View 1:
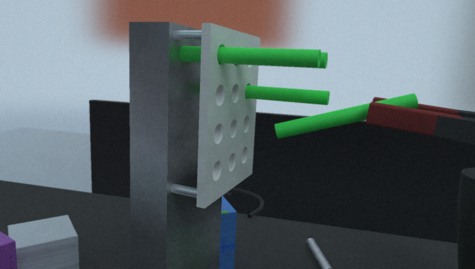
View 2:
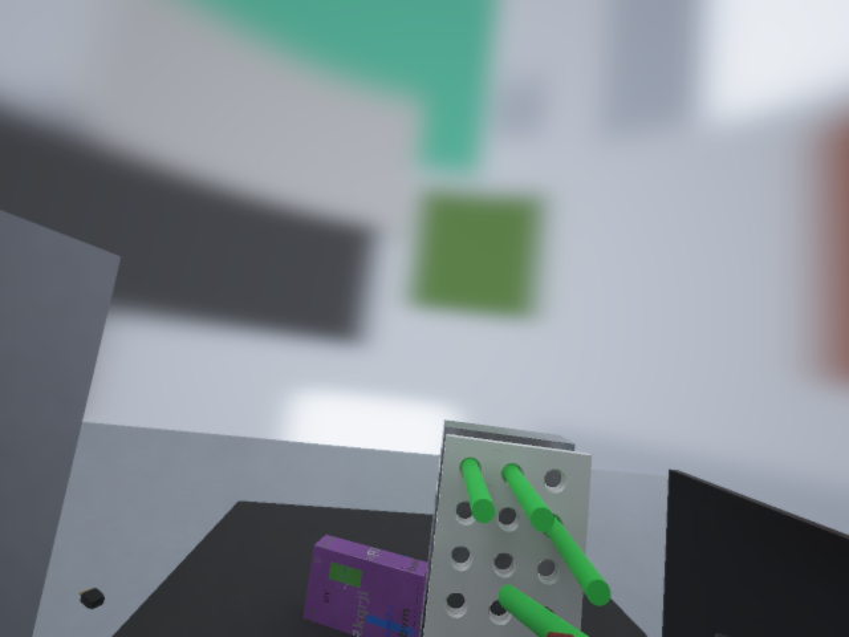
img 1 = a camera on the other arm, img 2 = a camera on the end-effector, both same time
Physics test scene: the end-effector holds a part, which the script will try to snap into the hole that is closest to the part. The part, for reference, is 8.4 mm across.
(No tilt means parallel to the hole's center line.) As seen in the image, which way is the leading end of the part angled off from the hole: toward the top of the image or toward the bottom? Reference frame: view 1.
bottom
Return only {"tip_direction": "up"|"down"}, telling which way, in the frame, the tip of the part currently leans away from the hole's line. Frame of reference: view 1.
{"tip_direction": "down"}
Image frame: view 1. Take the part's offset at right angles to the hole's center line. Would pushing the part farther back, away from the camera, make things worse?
No
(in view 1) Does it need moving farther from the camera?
Yes.
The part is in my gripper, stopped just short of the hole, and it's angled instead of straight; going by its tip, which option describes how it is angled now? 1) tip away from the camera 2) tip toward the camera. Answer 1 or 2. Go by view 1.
2
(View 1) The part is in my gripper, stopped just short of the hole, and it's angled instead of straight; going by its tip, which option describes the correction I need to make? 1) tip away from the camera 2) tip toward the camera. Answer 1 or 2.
1
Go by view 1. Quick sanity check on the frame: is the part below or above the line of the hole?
Above
